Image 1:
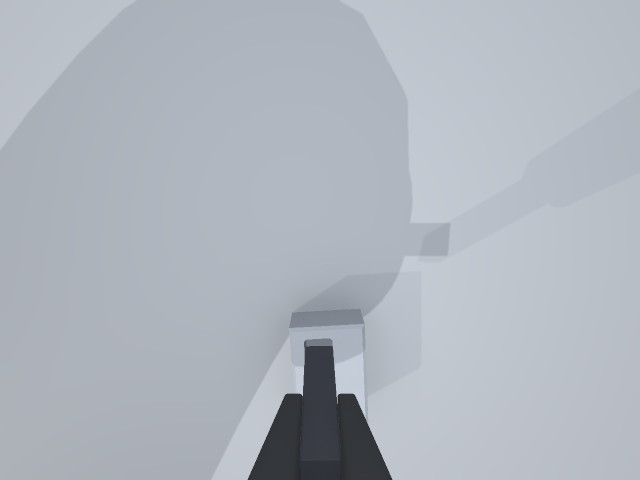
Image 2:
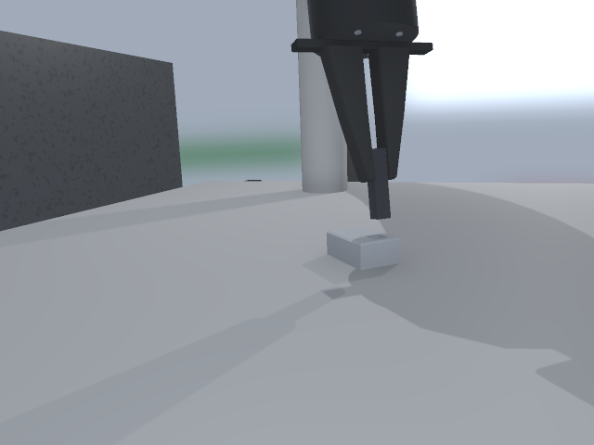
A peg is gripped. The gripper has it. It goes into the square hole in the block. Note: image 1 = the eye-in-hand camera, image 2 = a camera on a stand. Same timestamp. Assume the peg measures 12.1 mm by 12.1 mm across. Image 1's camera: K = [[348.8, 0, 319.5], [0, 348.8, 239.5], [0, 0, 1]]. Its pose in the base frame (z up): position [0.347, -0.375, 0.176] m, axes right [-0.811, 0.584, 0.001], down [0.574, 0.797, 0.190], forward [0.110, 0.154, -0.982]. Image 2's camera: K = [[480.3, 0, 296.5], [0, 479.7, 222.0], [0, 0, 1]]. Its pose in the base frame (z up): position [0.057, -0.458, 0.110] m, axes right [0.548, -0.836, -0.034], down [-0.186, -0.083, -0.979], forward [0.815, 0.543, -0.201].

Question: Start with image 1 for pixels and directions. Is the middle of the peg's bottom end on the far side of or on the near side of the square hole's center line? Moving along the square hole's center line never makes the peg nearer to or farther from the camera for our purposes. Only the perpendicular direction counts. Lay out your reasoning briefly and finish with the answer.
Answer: Image 1: tip at (319, 357), square hole at (318, 352)
Image 2: tip at (380, 218), square hole at (376, 236)
Let g be the gap along the axis, d the offset away from image 1's camera, and s the offset to the right in image 1
s ≈ 0.1 mm
In image 1 it looks 2.2 mm out along the axis: 0.48 g + 0.88 d = 2.2
In image 2 it looks 14.1 mm out along the axis: 0.97 g + 0.2 d - 0.12 s = 14.1
Solving: g = 15.8 mm, d = -6.1 mm
So: Near side
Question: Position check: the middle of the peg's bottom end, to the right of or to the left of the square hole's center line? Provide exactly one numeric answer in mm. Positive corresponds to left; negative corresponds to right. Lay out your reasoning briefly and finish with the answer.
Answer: Tip at (319, 357), square hole at (318, 352)
Gap along the axis ≈ 15.8 mm
Pushed straight in, it lands at (319, 340)
Its miss has a component of 0.2 px right
Scale that way ≈ 2.08 px/mm
Offset = 0.2 / 2.08 = 0.1 mm
So: -0.1
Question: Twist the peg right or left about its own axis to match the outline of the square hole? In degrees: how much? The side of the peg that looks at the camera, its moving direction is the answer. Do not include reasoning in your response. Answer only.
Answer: 3 degrees left
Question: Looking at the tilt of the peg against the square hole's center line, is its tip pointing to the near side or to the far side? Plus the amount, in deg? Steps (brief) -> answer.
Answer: Tip at (319, 357)
50 mm back along its center line: (320, 464)
If it were straight, that would be at (318, 445)
The difference has a component of 20.3 px to the far side
At about 2.91 px/mm, that's 20.3 / 2.91 = 7.0 mm
Its tail end leans asin(7.0 / 50) = 8° that way, so its tip points to the near side
So: 8 degrees to the near side
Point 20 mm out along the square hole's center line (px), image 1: (318, 375)
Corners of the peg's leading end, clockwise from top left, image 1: (305, 345), (333, 345), (332, 368), (305, 369)
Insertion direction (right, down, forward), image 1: [0.00, -0.19, 0.98]
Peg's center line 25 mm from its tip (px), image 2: (378, 186)
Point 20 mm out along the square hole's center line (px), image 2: (376, 211)
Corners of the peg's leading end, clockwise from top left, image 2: (369, 219), (383, 217), (391, 217), (377, 219)
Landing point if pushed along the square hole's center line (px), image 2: (380, 238)
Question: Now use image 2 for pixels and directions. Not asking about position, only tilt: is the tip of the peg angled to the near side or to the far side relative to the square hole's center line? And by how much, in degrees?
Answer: 7 degrees to the near side
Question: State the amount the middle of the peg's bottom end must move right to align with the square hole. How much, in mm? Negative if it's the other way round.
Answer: -3.0
